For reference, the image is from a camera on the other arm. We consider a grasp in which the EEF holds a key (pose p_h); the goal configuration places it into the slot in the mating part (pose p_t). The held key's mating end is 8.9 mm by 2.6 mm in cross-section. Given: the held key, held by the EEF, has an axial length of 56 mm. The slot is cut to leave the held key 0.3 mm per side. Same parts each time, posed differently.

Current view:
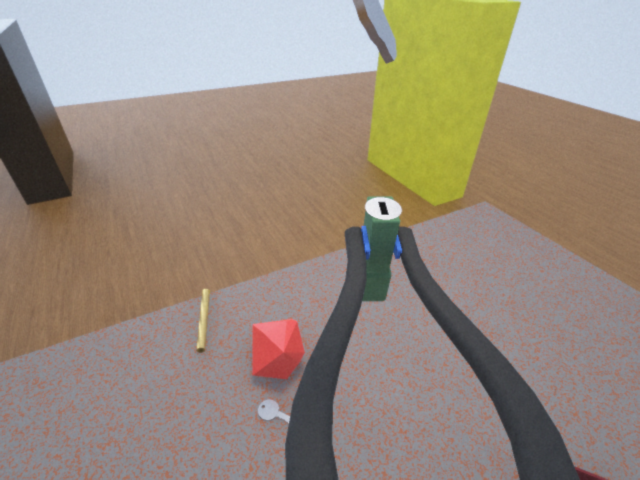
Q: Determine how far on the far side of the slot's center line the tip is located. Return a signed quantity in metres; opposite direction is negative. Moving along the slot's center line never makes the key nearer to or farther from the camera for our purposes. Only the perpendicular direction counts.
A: -0.008

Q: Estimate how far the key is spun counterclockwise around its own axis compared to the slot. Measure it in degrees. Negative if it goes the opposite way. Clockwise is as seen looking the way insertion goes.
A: -29

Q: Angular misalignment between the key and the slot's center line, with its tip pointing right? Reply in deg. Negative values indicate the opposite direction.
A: 32

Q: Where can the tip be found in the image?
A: (391, 59)

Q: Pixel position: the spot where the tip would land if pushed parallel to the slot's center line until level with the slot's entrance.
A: (368, 218)

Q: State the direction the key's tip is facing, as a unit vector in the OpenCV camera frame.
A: [0.53, 0.60, 0.60]

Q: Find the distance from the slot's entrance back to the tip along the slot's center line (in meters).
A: 0.059

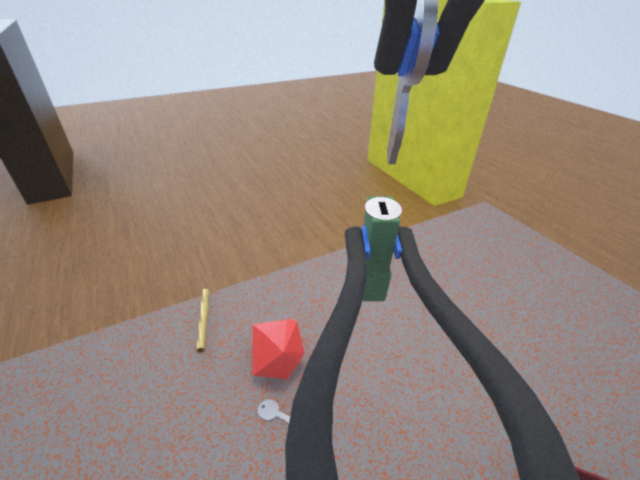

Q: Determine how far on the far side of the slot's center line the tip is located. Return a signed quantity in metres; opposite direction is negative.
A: 0.000

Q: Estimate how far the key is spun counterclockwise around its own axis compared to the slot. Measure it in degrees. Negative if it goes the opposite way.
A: 0

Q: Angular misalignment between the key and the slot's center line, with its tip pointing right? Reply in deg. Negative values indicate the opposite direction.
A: 0

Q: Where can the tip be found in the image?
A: (391, 162)

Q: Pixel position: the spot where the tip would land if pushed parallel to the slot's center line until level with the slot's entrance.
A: (383, 208)

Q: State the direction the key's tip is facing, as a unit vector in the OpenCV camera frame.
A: [-0.02, 0.74, 0.68]

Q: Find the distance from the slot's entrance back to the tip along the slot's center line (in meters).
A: 0.021

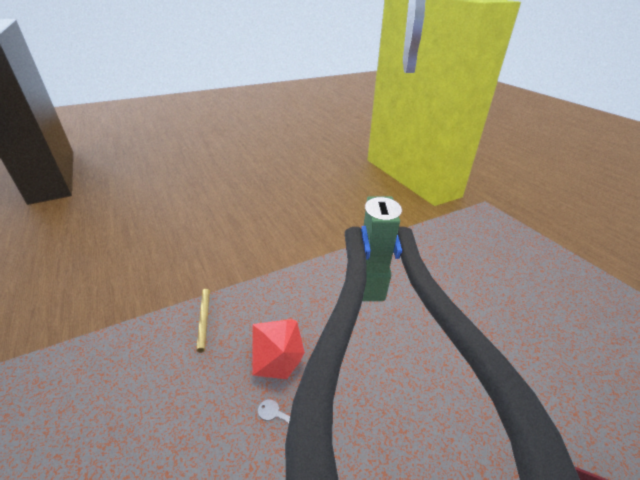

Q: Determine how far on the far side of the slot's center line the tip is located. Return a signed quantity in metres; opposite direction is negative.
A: -0.002

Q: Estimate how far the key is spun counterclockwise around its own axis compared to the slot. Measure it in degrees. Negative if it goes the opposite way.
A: -1

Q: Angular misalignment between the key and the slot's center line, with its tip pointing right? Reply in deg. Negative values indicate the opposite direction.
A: 4

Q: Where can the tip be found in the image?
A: (409, 72)

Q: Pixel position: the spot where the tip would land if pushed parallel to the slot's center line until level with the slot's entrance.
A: (383, 211)

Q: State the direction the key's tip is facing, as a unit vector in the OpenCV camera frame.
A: [0.01, 0.84, 0.54]

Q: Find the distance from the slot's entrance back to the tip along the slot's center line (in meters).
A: 0.054

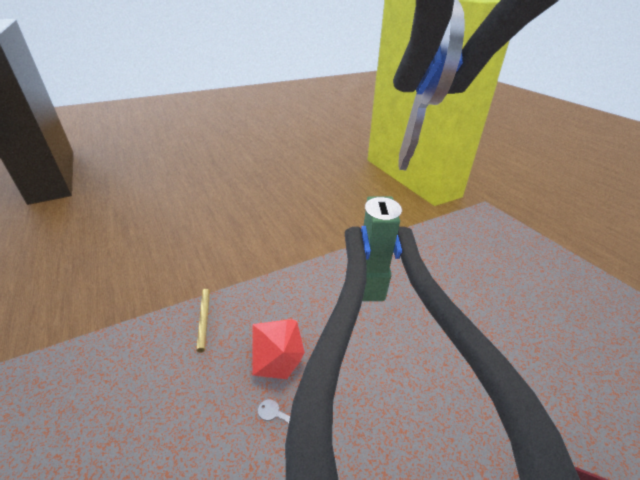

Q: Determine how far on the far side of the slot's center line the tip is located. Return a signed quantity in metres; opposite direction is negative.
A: 0.003

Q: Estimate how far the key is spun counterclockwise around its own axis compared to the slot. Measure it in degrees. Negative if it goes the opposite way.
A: -1

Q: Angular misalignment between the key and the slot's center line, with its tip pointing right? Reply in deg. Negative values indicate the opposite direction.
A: -4

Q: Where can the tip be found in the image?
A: (402, 167)

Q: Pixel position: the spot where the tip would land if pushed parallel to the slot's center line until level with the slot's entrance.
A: (394, 205)

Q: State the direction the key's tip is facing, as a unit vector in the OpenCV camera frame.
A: [-0.05, 0.62, 0.79]

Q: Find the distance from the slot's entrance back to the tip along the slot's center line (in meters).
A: 0.018

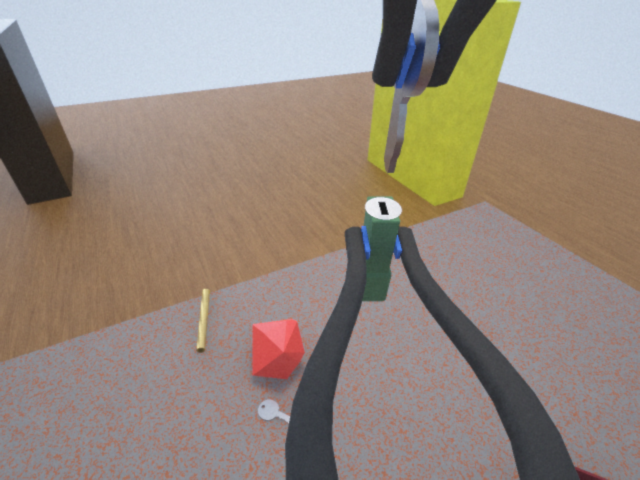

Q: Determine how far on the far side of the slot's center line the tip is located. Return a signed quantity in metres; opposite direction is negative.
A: 0.000

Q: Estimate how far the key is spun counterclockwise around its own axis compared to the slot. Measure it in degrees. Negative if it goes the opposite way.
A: 8

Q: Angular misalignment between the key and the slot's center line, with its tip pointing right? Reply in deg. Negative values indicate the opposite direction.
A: 0

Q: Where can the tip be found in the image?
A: (389, 171)

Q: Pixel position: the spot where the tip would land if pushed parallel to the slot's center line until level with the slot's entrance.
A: (382, 208)

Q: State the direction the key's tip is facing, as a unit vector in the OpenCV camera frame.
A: [-0.02, 0.74, 0.68]

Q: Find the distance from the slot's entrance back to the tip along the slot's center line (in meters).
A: 0.018

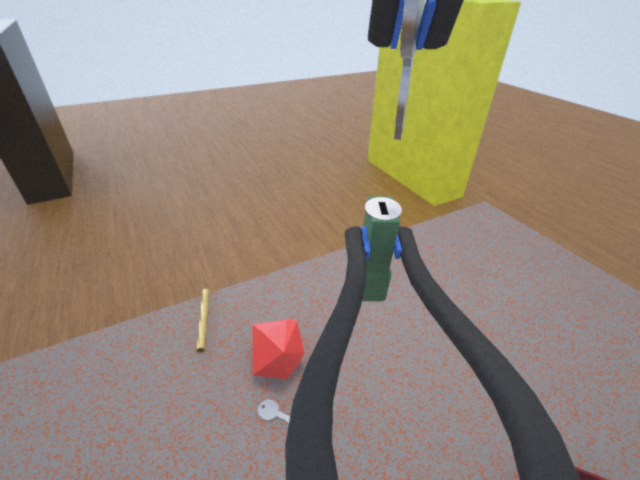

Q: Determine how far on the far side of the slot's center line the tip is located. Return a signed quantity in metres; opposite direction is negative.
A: 0.010

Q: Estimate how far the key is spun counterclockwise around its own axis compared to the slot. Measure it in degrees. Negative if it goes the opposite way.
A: -20

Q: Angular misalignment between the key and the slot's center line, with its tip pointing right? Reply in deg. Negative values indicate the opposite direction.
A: 3

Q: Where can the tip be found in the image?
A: (397, 138)

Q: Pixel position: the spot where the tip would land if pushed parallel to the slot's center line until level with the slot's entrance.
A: (387, 194)

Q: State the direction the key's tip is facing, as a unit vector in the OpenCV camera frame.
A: [0.03, 0.74, 0.68]

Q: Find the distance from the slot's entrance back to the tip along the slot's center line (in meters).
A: 0.026

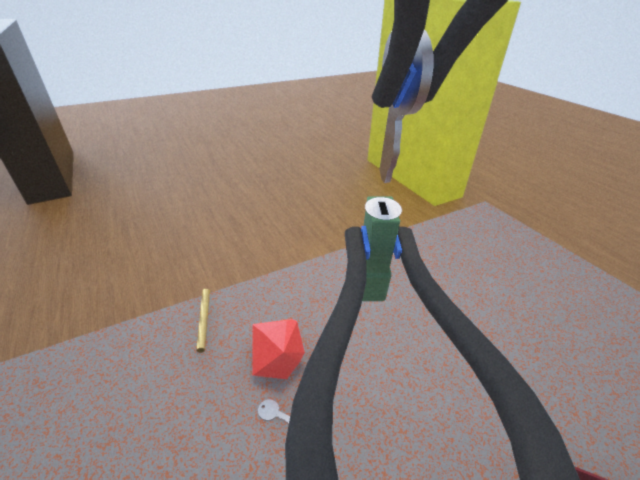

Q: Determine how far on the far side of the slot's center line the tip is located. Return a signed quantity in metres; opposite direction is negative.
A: 0.006

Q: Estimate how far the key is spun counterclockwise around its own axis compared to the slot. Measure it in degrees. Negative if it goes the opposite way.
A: 16

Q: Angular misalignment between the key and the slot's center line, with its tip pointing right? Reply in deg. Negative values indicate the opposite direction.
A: 0

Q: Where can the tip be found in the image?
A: (385, 180)

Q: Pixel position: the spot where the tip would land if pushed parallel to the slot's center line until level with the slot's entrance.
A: (382, 198)

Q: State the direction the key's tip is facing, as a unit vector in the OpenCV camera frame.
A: [-0.02, 0.74, 0.68]

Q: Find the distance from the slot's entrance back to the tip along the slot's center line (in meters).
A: 0.009

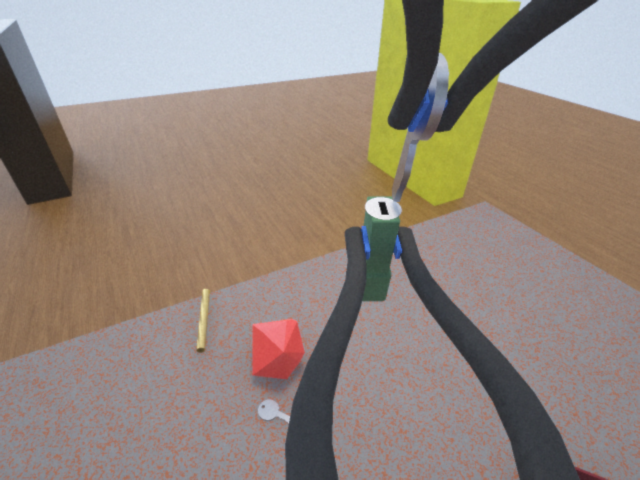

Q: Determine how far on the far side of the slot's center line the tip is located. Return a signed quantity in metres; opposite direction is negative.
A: 0.004

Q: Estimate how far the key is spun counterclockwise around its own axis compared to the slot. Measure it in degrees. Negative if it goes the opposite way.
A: 0

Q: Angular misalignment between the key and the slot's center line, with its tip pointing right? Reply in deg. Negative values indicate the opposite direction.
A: -4

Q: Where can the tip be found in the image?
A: (395, 199)

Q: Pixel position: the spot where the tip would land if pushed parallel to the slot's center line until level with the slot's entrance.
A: (394, 204)

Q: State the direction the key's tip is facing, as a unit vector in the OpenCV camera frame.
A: [-0.08, 0.72, 0.69]

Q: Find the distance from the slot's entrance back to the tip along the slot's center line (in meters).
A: 0.003
